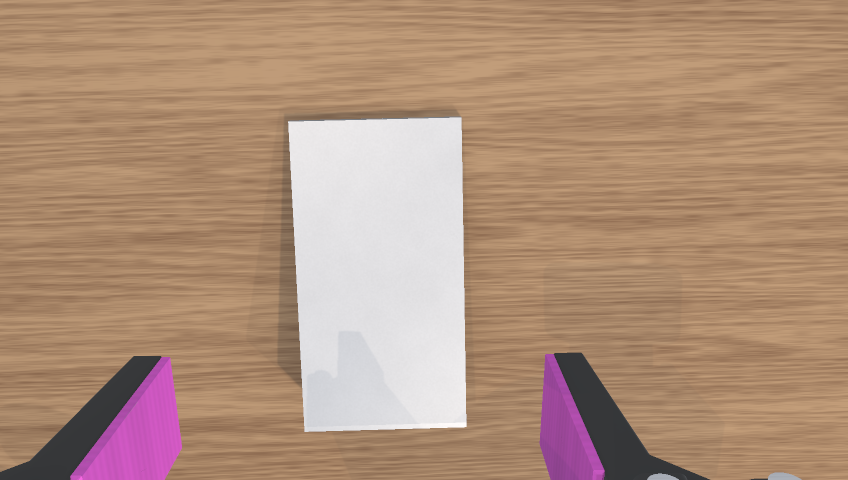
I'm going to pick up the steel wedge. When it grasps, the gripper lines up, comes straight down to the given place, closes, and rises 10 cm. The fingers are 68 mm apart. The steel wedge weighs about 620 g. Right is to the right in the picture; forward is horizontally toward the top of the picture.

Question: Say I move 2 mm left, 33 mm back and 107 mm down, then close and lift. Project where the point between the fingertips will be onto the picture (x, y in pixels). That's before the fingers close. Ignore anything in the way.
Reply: (379, 320)

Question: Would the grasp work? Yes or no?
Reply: Yes

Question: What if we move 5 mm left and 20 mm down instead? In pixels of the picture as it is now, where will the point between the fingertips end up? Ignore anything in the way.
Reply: (345, 350)

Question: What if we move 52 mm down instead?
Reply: (374, 293)

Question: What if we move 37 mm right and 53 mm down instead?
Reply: (514, 290)
